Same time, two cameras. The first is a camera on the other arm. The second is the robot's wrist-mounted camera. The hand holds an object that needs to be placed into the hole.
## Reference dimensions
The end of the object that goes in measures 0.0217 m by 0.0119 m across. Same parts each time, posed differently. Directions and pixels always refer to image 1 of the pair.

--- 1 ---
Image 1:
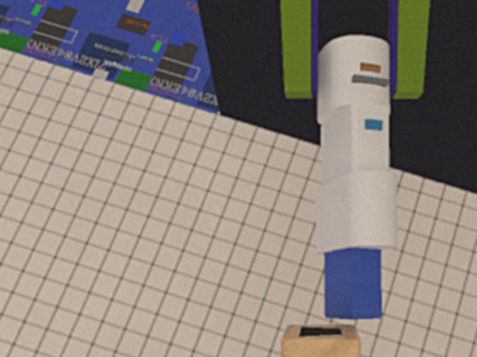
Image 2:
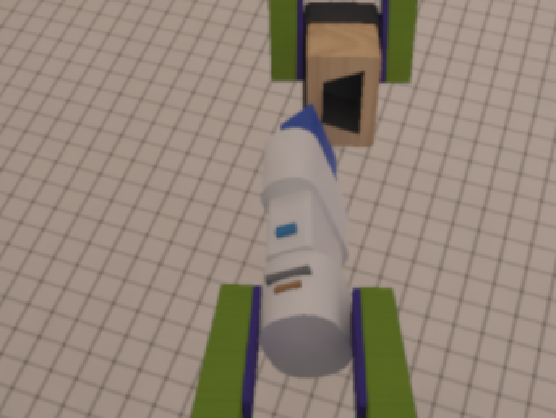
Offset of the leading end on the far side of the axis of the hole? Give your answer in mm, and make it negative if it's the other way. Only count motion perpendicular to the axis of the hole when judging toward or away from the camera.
9.8
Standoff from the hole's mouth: 2.7 mm

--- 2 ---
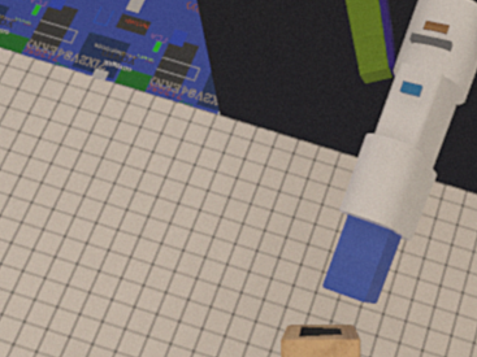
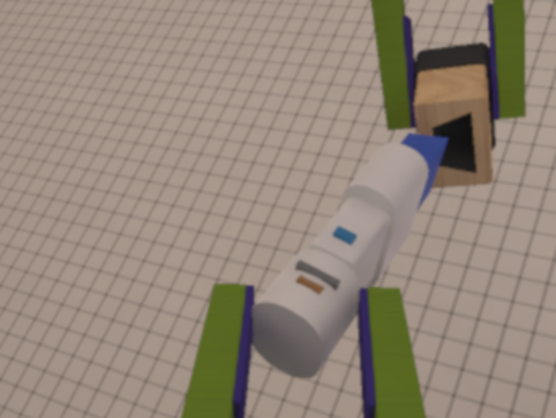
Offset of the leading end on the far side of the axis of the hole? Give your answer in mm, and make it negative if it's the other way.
-3.1
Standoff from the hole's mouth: 10.7 mm

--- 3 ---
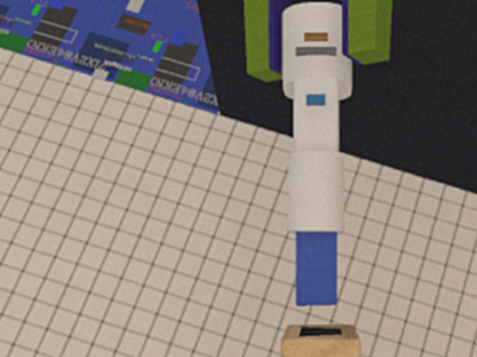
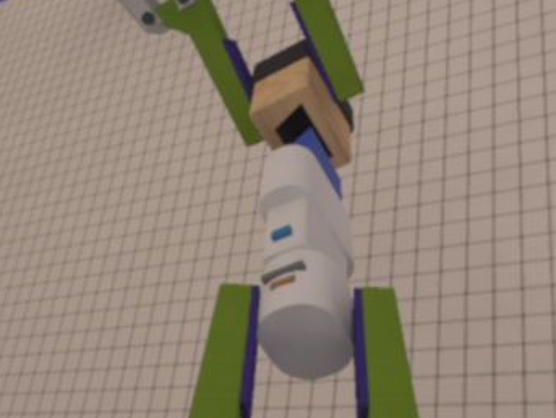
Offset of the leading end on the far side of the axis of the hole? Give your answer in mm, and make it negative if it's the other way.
4.3
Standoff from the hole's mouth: 8.0 mm

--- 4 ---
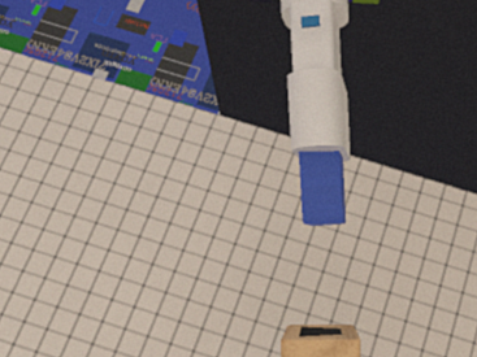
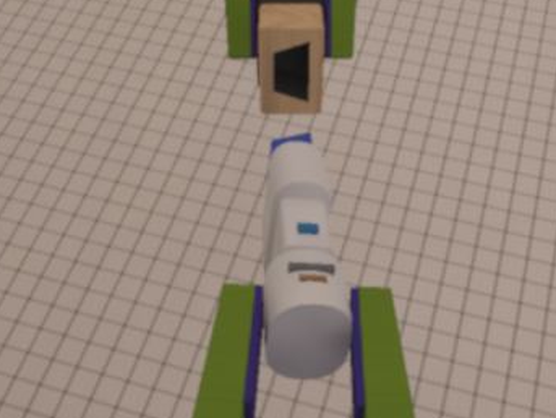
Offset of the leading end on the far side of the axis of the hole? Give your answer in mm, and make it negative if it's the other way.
15.1
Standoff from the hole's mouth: 32.4 mm

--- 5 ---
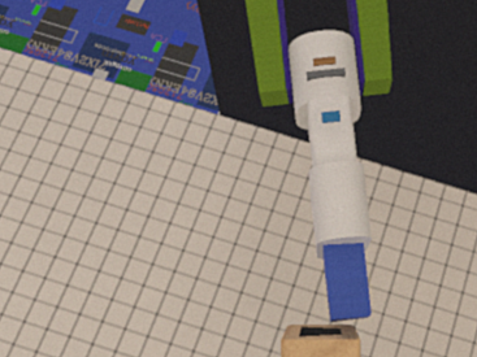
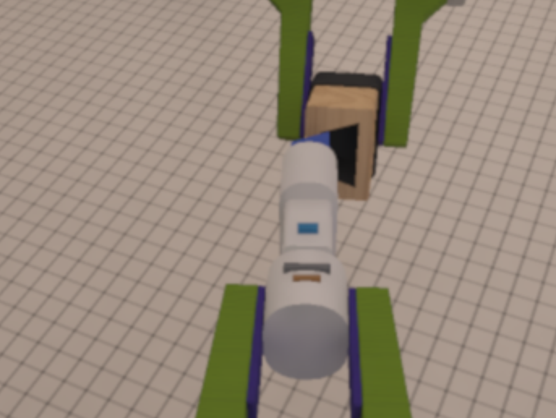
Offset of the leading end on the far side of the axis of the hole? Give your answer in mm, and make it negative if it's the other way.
1.3
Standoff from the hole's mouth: 3.6 mm
